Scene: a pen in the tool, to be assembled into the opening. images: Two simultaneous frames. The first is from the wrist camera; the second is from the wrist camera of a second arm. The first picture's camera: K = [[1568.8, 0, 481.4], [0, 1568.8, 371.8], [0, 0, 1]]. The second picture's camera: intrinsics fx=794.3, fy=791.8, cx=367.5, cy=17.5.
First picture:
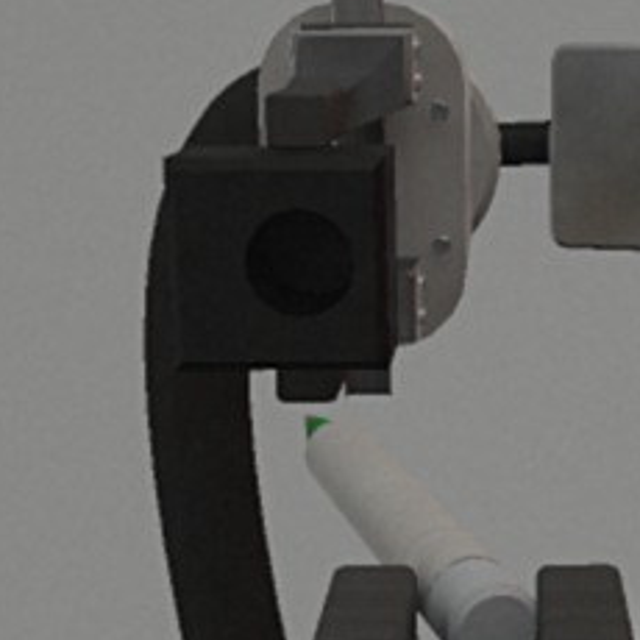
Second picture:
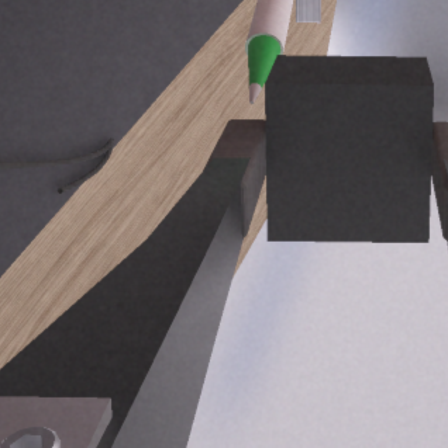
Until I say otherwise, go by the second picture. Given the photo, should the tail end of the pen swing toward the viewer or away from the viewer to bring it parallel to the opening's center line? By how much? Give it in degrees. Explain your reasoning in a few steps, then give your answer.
Leading end at (251, 102)
50 mm back along its center line: (274, 3)
If it were straight, that would be at (274, 51)
The difference has a component of 48.5 px toward the viewer
At about 3.14 px/mm, that's 48.5 / 3.14 = 15.4 mm
Its tail end leans asin(15.4 / 50) = 18° that way, so its leading end points away from the viewer
Answer: 18° away
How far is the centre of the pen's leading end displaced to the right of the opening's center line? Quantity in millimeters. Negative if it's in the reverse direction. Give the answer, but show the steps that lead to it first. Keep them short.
Leading end at (251, 102), opening at (353, 110)
Gap along the axis ≈ 2.5 mm
Pushed straight in, it lands at (250, 105)
Its miss has a component of 101.2 px to the left
Scale that way ≈ 4.06 px/mm
Offset = 101.2 / 4.06 = 24.9 mm
Answer: -24.9
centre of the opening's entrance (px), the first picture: (299, 263)
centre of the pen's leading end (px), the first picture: (307, 417)
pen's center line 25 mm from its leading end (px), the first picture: (340, 454)
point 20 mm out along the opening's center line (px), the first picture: (282, 283)
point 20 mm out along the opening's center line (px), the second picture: (355, 85)
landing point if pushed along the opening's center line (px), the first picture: (309, 413)
